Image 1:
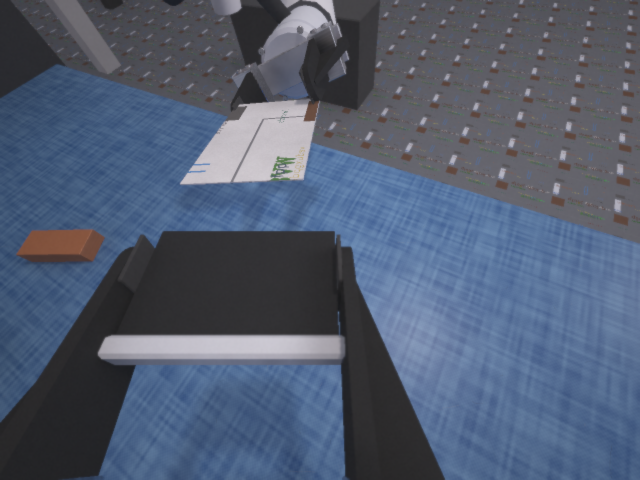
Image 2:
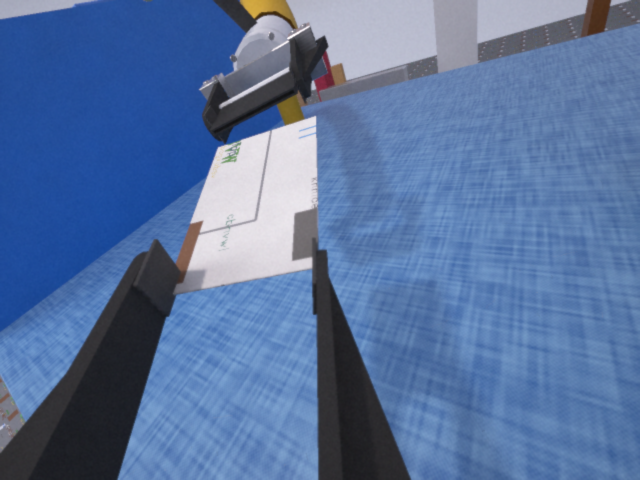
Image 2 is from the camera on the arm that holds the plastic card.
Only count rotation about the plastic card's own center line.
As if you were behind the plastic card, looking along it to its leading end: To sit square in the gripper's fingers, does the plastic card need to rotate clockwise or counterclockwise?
clockwise
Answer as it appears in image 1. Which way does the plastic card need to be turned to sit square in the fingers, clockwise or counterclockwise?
counterclockwise
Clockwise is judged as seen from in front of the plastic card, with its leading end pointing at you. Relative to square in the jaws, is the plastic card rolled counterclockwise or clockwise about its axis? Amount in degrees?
clockwise, 18 degrees
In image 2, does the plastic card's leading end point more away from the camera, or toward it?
away
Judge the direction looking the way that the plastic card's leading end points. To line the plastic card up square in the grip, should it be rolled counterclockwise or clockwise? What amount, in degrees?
clockwise, 18 degrees
